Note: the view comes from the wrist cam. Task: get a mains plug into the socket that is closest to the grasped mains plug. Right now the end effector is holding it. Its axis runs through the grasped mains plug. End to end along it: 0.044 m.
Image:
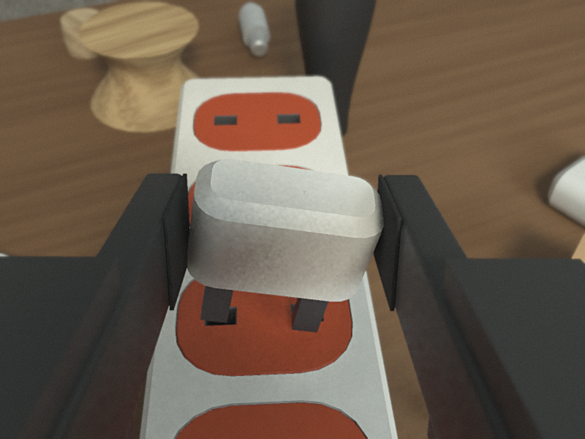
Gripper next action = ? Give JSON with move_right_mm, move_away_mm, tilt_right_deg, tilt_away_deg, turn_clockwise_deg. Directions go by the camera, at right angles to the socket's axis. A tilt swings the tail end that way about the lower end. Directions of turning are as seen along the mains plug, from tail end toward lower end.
{"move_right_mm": 1.2, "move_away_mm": 6.1, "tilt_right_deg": -10, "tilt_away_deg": 2, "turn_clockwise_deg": -3}

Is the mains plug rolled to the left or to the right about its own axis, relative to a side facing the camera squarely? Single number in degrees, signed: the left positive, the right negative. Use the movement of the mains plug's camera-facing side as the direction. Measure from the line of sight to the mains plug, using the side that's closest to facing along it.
-10
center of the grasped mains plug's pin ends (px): (259, 320)
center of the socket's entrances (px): (264, 314)
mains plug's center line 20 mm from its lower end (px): (273, 267)
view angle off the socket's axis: 38°
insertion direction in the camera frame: [-0.01, 0.72, 0.69]
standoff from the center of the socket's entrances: 5.4 mm
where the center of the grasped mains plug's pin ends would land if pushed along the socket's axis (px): (259, 334)
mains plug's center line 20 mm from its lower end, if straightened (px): (257, 264)
